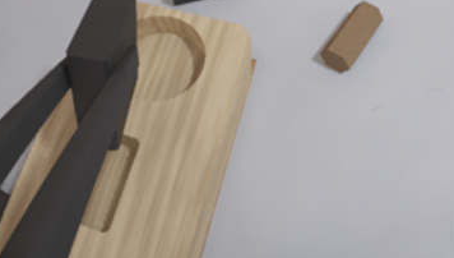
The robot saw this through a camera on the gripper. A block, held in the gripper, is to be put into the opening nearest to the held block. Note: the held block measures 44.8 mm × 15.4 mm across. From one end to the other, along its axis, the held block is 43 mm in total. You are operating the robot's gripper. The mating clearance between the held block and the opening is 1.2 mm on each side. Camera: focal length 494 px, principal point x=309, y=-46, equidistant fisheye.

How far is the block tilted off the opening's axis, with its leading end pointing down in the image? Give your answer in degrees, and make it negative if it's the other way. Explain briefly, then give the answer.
Leading end at x=110, y=107
30 mm back along its center line: x=105, y=48
If it were straight, that would be at x=90, y=69
The difference has a component of 26.1 px up in the image
At about 2.47 px/mm, that's 26.1 / 2.47 = 10.6 mm
Its tail end leans asin(10.6 / 30) = 21° that way, so its leading end points down in the image
Answer: 21
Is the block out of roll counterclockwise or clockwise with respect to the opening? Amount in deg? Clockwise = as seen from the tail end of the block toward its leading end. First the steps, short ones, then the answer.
Across its leading end, its midline runs from x=92, y=104 to x=129, y=109
Matched to the opening, that would run from x=94, y=101 to x=128, y=112
So it's rolled about 13° counterclockwise
Answer: counterclockwise, 13°
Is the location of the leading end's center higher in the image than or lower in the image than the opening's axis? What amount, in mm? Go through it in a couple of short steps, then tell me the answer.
Leading end at x=110, y=107, opening at x=106, y=180
Gap along the axis ≈ 34.7 mm
Pushed straight in, it lands at x=130, y=139
Its miss has a component of 43.4 px up in the image
Scale that way ≈ 2.07 px/mm
Offset = 43.4 / 2.07 = 21.0 mm
Answer: higher, 21.0 mm
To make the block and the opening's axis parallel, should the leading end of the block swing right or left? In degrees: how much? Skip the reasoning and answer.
right, 5°
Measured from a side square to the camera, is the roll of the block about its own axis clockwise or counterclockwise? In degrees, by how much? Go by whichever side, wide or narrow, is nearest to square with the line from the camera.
clockwise, 17°
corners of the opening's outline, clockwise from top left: x=107, y=129, x=141, y=139, x=107, y=234, x=71, y=221
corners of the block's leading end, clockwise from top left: x=105, y=69, x=139, y=73, x=118, y=151, x=78, y=145
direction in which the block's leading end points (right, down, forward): [-0.17, 0.89, 0.43]
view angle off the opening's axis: 23°
